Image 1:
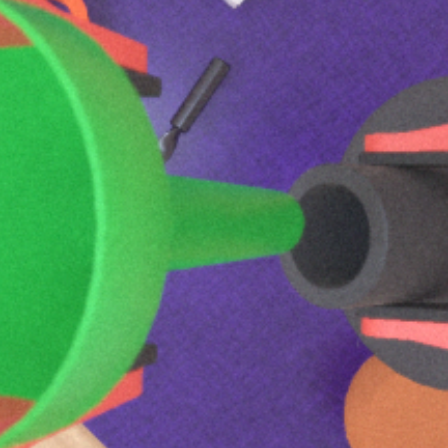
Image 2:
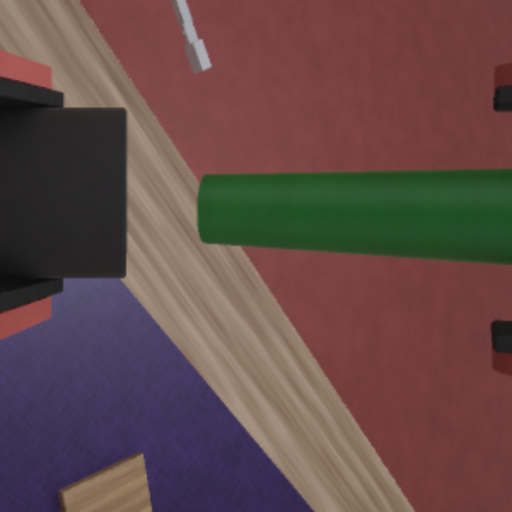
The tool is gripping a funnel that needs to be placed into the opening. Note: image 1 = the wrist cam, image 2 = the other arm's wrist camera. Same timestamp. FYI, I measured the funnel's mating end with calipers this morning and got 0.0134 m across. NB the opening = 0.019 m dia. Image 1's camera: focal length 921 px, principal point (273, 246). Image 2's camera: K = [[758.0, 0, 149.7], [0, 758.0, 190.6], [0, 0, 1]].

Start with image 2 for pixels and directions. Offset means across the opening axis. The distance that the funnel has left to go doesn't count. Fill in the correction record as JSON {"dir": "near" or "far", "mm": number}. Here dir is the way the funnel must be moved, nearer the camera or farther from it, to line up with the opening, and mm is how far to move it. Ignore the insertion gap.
{"dir": "near", "mm": 1}

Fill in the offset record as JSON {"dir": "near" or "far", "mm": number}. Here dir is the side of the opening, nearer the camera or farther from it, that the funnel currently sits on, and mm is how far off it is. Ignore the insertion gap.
{"dir": "far", "mm": 1}

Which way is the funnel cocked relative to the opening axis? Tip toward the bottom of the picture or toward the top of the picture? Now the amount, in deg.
1° up

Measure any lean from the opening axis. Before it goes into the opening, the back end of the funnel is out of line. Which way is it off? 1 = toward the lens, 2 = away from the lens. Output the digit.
1
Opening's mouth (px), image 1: (328, 236)
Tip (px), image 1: (274, 222)
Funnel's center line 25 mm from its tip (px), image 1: (202, 222)
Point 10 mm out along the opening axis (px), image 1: (288, 236)
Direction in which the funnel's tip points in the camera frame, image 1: [0.41, -0.03, 0.91]
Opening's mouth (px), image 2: (126, 193)
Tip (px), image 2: (205, 208)
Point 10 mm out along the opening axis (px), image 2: (192, 193)
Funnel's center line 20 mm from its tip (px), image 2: (338, 212)
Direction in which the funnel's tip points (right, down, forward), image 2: [-0.95, -0.02, 0.31]
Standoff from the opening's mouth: 12 mm
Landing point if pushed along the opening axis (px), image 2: (126, 208)
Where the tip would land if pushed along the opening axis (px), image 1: (322, 222)
